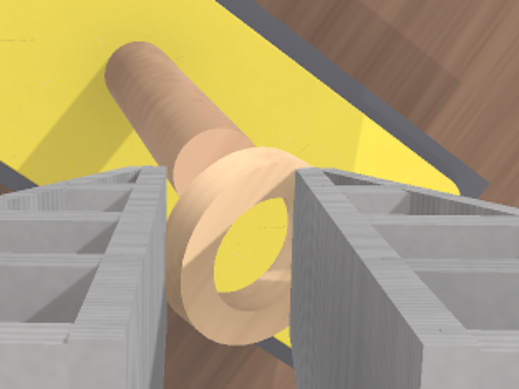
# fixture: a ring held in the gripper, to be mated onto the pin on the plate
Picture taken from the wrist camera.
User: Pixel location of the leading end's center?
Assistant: [239, 237]

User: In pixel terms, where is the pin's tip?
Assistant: [217, 172]

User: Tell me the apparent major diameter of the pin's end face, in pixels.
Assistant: 91 px

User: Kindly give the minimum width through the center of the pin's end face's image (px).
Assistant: 83 px

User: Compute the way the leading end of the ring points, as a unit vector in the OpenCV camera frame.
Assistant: [-0.51, -0.37, 0.78]

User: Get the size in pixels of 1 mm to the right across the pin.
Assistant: 8.0

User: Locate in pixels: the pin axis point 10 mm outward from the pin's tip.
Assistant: [239, 199]

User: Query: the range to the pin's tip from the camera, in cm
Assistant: 13.8 cm

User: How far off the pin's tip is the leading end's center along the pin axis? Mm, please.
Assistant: 22 mm

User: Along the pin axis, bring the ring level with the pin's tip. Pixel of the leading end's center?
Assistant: [190, 172]

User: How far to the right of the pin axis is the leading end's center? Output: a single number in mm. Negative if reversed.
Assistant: -3

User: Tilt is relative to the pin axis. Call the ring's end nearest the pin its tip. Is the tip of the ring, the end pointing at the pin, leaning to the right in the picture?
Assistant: No

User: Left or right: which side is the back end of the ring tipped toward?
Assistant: Right

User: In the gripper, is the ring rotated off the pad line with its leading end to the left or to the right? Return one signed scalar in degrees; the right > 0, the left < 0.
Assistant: -33.7

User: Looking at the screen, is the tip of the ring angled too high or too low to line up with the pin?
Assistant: Too high
